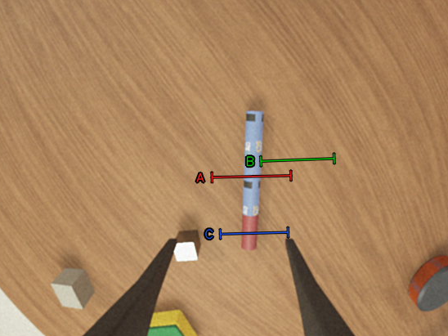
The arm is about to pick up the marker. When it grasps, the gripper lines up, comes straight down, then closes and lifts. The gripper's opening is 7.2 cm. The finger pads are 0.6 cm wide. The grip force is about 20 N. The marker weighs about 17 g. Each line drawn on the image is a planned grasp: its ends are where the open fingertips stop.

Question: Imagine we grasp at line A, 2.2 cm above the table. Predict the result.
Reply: The fingers miss it, and close on air.
